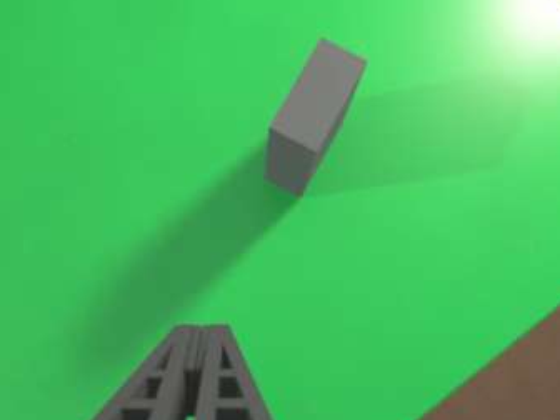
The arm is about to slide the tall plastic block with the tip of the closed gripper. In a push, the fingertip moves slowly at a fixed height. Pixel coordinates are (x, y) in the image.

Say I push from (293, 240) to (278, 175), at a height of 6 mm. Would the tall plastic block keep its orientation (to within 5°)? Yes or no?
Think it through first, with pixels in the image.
In the image, it goes mostly up.
The center of mass is at (309, 126). Projected to the push's height, it's at (303, 149).
The push's line passes left of the center of mass.
Pushing up, left of the center of mass, turns it clockwise.
Answer: No
